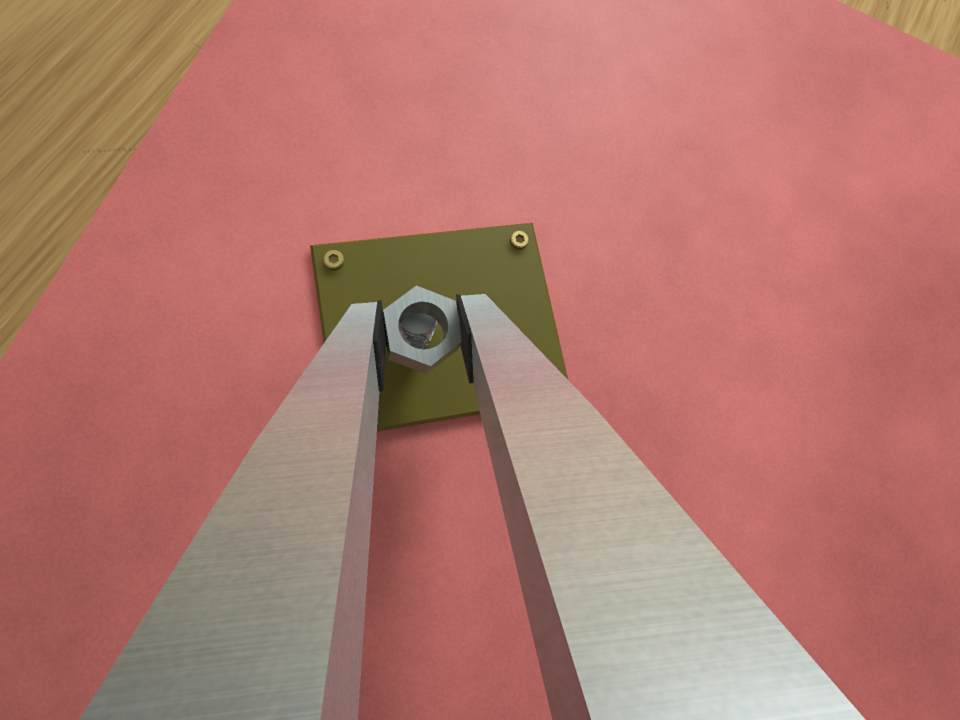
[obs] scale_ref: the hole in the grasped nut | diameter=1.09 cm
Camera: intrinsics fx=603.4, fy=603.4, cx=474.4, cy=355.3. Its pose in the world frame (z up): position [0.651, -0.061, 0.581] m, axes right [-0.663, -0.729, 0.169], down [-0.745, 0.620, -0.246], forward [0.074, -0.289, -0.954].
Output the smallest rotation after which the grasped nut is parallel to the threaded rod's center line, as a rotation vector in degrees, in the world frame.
[0, 0, 0]

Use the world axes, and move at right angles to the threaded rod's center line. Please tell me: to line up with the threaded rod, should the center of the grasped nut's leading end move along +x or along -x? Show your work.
Move right ≈ -1.8 mm, along [-0.82, -0.57, 0.00]
Move to the far side ≈ 5.2 mm, along [0.57, -0.82, 0.00]
x: -1.8 × -0.82 + 5.2 × 0.57 = 4.4 mm
=> +x

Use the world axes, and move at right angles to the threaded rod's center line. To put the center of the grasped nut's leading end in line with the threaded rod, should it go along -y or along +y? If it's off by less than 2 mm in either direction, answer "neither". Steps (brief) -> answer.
Move right ≈ -1.8 mm, along [-0.82, -0.57, 0.00]
Move to the far side ≈ 5.2 mm, along [0.57, -0.82, 0.00]
y: -1.8 × -0.57 + 5.2 × -0.82 = -3.2 mm
=> -y

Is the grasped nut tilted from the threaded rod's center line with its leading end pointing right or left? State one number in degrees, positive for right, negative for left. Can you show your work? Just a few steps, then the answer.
Leading end at [420, 336]
10 mm back along its center line: [424, 323]
If it were straight, that would be at [424, 323]
The difference has a component of 0.0 px right
At about 4.66 px/mm, that's 0.0 / 4.66 = 0.0 mm
Its rear end leans asin(0.0 / 10) = 0° that way
=> 0

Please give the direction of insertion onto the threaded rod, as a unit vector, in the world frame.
[0.00, 0.00, -1.00]

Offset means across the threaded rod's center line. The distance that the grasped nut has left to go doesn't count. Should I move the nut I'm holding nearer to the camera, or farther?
I should move it farther.

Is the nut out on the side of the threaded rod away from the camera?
No

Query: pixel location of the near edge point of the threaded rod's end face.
[412, 334]

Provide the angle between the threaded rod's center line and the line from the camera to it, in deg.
19

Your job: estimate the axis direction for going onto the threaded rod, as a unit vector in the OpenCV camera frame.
[-0.17, 0.25, 0.95]

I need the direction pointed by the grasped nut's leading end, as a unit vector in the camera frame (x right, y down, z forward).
[-0.17, 0.25, 0.95]

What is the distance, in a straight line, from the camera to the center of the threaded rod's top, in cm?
14.3 cm

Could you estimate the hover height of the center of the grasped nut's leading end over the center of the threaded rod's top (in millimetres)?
1.4

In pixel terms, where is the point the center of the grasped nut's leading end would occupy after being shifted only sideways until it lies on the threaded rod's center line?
[418, 313]

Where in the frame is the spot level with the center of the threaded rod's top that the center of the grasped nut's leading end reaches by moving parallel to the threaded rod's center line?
[419, 337]

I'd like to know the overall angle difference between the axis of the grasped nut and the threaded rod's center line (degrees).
0
